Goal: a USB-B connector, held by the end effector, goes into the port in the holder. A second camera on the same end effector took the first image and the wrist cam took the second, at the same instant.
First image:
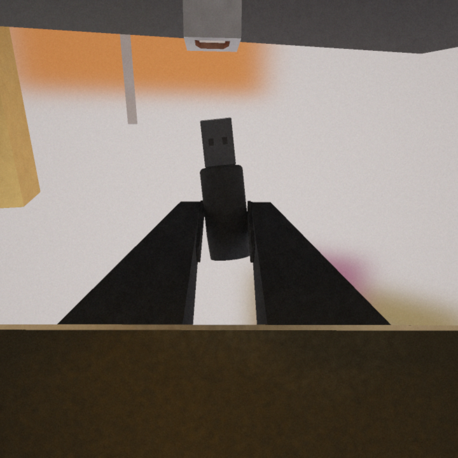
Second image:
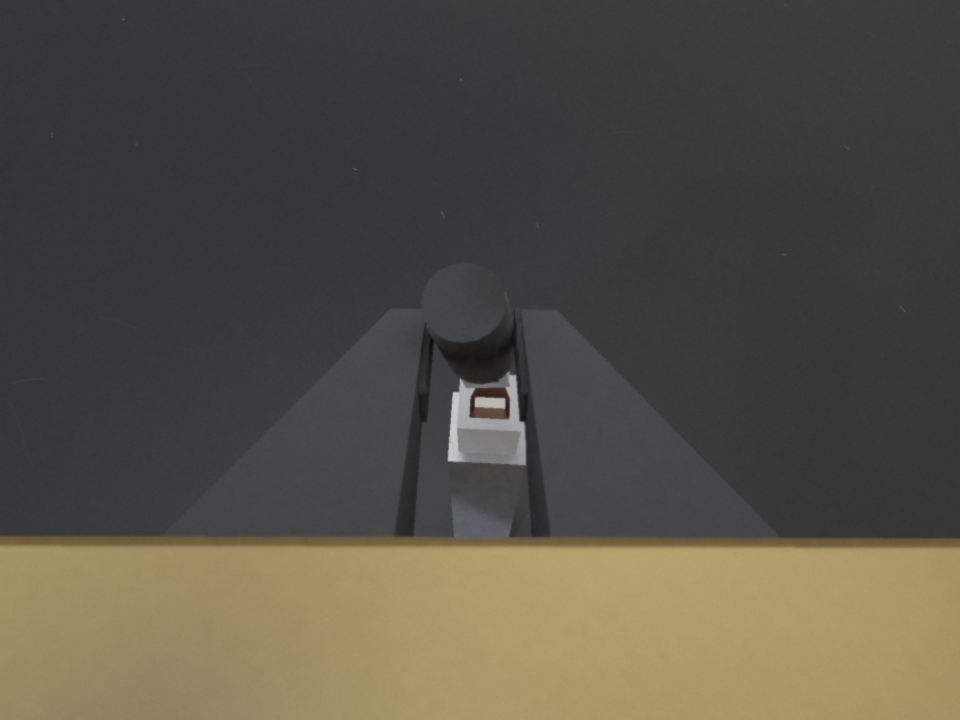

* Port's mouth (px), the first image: [212, 44]
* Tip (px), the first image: [216, 122]
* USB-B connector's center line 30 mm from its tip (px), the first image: [227, 234]
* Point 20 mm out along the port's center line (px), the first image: [212, 128]
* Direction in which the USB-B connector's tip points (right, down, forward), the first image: [-0.10, -0.99, -0.08]
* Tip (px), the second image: [487, 368]
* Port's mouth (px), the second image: [490, 401]
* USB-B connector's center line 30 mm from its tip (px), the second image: [469, 317]
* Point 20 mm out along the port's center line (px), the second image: [493, 360]
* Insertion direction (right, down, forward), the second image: [-0.01, 0.43, 0.90]
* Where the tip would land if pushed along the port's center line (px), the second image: [485, 405]
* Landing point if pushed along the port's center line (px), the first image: [215, 44]

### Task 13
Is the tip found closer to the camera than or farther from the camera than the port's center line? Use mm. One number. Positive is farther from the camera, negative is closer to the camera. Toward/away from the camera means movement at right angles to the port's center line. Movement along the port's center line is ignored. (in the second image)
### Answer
-0.9

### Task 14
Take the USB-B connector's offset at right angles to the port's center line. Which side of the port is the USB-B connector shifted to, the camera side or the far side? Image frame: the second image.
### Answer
The camera side, 0.9 mm.

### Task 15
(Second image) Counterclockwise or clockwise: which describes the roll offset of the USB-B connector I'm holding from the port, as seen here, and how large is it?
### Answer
Counterclockwise, 3°.

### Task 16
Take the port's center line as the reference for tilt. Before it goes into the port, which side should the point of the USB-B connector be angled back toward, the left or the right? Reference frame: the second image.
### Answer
It should be angled back toward the left.

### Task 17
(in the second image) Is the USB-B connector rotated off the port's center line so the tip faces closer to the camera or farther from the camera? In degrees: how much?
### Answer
Farther, 12°

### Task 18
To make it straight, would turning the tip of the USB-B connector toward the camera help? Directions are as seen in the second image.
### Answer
Yes

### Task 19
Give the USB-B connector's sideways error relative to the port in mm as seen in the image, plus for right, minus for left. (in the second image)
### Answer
-0.9 mm
